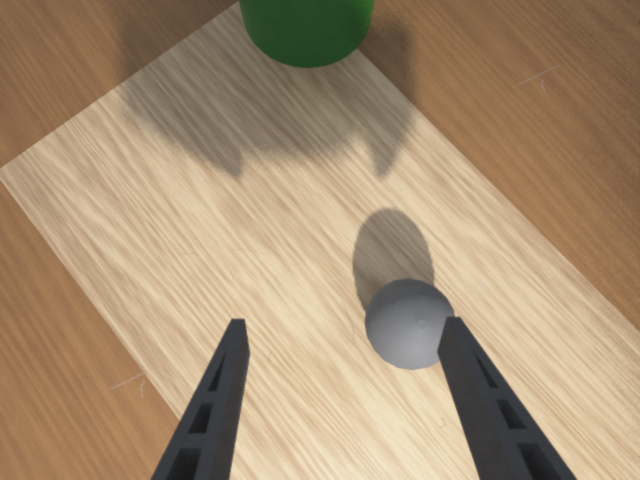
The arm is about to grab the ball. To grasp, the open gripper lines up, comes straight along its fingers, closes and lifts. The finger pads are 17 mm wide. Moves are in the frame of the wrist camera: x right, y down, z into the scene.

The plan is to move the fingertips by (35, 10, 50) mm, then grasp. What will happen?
It's held firmly, and lifts cleanly.

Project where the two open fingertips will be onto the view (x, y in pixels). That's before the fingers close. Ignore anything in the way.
(343, 328) and (479, 327)

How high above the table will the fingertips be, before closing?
19 mm

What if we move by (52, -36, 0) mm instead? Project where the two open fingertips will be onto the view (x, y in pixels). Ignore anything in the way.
(406, 227) and (598, 226)
